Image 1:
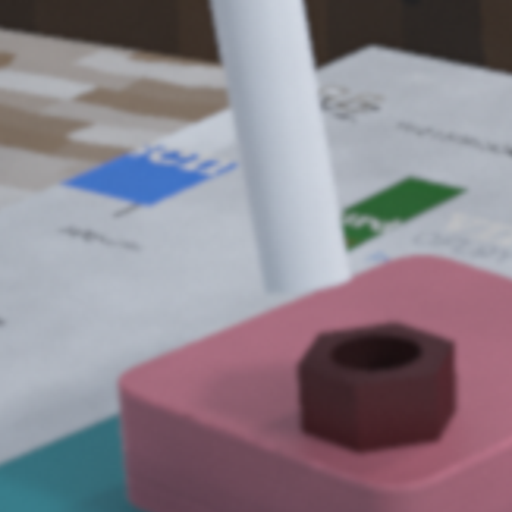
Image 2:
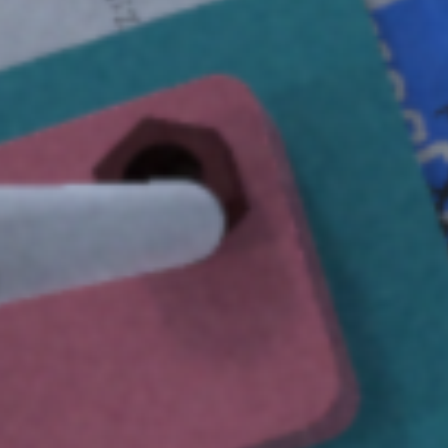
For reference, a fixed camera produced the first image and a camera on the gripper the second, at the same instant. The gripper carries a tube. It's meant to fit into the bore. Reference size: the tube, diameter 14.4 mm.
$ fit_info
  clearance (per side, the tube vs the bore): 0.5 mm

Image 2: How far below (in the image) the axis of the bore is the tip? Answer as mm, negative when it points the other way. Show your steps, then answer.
Tip at x=182, y=223, bore at x=162, y=181
Gap along the axis ≈ 10.1 mm
Pushed straight in, it lands at x=197, y=236
Its miss has a component of 54.5 px down in the image
Scale that way ≈ 5.3 px/mm
Offset = 54.5 / 5.3 = 10.3 mm
So: 10.3

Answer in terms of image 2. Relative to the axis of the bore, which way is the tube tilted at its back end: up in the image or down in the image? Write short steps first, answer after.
Tip at x=182, y=223
50 mm back along its center line: x=87, y=234
If it were straight, that would be at x=89, y=143
The difference has a component of 88.4 px down in the image
At about 6.67 px/mm, that's 88.4 / 6.67 = 13.3 mm
Its back end leans asin(13.3 / 50) = 15° that way, so its tip points up in the image
So: Down

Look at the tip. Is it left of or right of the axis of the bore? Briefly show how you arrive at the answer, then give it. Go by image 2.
Tip at x=182, y=223, bore at x=162, y=181
Gap along the axis ≈ 10.1 mm
Pushed straight in, it lands at x=197, y=236
Its miss has a component of 39.6 px right
Scale that way ≈ 5.43 px/mm
Offset = 39.6 / 5.43 = 7.3 mm
So: Right
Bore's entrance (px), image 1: x=376, y=352
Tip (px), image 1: x=306, y=284
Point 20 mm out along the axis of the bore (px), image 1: x=370, y=239
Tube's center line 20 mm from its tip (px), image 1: x=285, y=165
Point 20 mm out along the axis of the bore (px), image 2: x=129, y=151
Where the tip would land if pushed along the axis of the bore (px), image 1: x=310, y=340

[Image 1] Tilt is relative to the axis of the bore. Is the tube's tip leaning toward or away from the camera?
It's leaning toward the camera.

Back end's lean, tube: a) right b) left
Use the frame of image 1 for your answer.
b

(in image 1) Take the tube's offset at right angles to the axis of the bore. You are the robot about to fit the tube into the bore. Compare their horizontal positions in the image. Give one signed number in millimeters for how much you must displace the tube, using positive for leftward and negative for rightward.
-10.8 mm

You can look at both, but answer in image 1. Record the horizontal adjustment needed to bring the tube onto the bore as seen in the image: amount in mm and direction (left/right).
10.8 mm right
